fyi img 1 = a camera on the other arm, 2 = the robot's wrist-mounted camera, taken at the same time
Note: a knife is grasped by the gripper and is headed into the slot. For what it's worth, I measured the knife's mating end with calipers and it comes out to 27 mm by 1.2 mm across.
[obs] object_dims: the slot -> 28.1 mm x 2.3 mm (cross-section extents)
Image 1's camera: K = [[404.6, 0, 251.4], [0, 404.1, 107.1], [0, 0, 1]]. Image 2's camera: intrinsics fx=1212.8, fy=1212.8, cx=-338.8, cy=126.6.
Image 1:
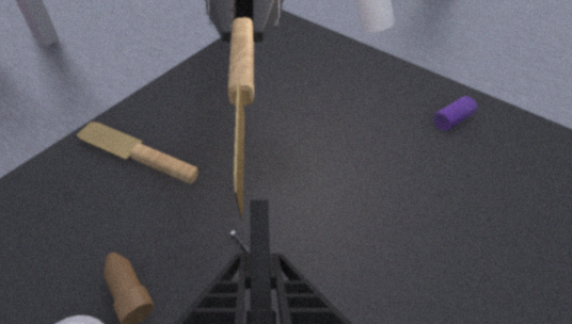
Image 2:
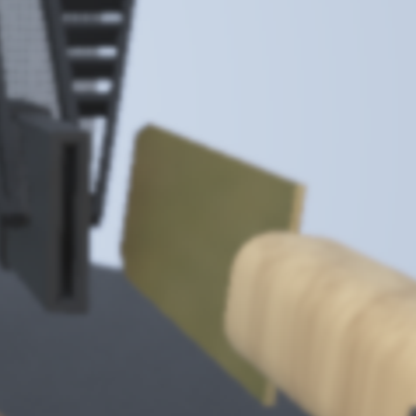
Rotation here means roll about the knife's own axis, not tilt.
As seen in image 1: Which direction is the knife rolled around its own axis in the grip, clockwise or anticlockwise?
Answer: Anticlockwise
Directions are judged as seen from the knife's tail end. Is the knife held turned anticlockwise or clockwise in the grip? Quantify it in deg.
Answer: Clockwise, 5°
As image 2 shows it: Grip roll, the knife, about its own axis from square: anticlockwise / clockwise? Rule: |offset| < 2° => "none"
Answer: Clockwise
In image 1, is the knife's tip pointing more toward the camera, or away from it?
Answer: Toward
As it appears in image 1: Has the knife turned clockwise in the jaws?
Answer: No
